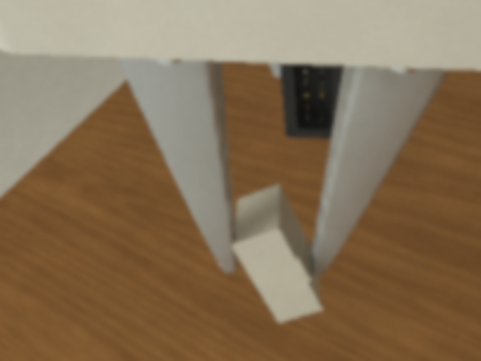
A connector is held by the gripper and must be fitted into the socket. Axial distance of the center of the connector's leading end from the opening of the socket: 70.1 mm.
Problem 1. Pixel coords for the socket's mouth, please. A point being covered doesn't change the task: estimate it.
(313, 99)

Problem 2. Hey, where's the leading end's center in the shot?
(279, 229)

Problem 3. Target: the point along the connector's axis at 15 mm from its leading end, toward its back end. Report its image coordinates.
(278, 258)

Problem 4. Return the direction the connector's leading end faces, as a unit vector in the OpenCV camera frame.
[0.01, -0.63, 0.77]

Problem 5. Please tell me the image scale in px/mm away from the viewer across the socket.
1.9

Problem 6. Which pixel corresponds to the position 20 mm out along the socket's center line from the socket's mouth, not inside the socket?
(309, 134)

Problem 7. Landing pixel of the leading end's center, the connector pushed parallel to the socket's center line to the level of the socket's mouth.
(299, 88)

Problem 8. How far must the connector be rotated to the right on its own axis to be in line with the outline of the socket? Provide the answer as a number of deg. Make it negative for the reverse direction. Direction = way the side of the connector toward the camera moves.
20

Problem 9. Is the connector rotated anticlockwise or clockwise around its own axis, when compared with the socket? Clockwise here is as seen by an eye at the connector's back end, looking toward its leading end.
Anticlockwise

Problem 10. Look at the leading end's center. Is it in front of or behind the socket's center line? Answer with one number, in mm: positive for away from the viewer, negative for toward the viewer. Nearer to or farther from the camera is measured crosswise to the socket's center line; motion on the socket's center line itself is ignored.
-4.3

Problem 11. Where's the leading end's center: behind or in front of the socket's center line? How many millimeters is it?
4.3 mm in front

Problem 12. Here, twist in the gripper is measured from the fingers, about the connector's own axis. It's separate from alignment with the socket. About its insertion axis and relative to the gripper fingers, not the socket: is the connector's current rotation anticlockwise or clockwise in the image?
anticlockwise

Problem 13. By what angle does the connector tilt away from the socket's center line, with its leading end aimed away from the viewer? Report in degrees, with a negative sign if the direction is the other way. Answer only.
17

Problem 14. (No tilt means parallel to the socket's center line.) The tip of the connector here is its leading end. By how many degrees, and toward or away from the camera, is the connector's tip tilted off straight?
17 degrees, away from the camera.

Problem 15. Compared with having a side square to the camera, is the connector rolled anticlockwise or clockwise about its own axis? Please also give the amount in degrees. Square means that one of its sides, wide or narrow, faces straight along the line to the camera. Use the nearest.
24° anticlockwise

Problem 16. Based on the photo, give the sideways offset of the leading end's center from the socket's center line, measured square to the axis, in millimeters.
7.6
